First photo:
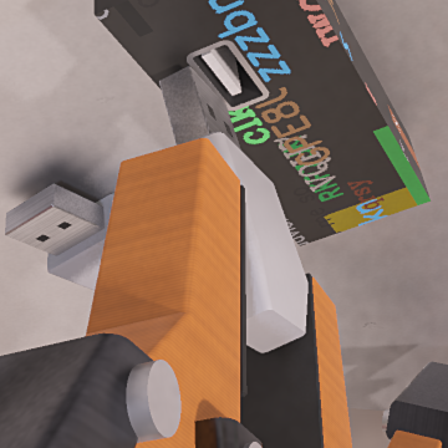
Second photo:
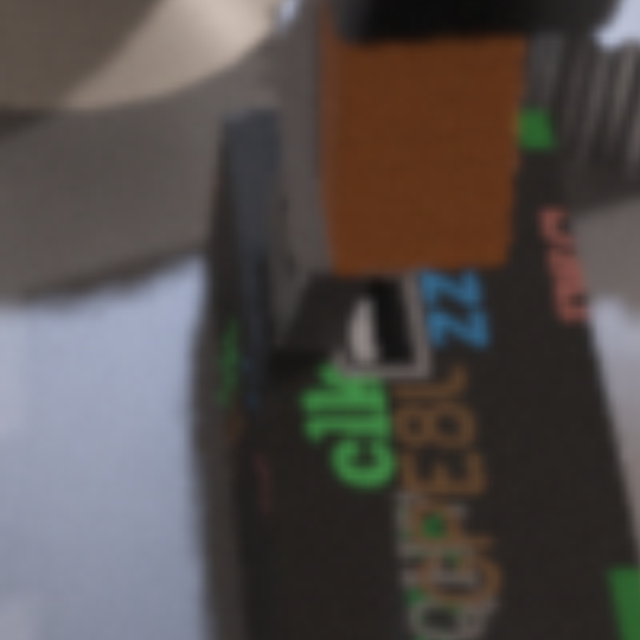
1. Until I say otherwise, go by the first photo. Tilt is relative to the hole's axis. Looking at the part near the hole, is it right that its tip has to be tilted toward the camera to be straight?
No

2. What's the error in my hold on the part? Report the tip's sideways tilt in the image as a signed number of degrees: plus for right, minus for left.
-8.0°

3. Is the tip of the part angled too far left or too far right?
Too far left

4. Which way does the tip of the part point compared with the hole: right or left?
Left

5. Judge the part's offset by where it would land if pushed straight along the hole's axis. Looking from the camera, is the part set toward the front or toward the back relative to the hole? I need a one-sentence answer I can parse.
It is set toward the back.

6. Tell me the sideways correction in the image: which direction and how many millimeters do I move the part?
Right, 5 mm

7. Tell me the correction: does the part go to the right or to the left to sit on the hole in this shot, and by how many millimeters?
To the right, 5 millimeters
